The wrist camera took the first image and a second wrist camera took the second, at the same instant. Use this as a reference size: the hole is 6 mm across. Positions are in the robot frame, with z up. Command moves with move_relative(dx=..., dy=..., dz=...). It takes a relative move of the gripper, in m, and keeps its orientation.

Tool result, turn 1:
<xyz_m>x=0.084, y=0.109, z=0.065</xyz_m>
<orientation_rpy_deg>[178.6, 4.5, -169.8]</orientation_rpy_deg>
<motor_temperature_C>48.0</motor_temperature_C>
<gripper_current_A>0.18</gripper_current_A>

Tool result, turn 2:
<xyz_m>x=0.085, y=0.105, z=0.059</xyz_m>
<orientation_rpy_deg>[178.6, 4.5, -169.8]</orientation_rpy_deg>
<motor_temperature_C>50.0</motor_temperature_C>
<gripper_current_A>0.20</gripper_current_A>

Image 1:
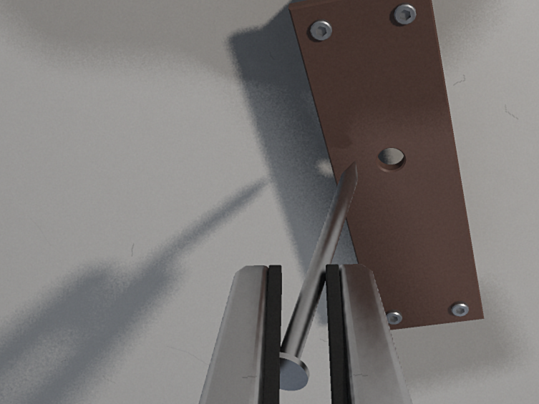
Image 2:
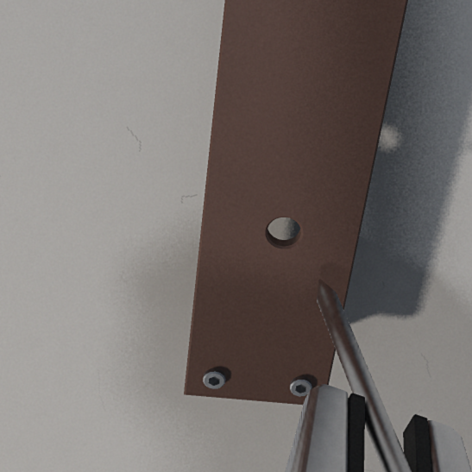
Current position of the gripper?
x=0.085, y=0.105, z=0.059
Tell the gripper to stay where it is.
move_relative(dx=0.000, dy=0.000, dz=0.000)
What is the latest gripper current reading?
0.20 A
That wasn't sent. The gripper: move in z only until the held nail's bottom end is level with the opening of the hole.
move_relative(dx=0.000, dy=0.000, dz=-0.006)
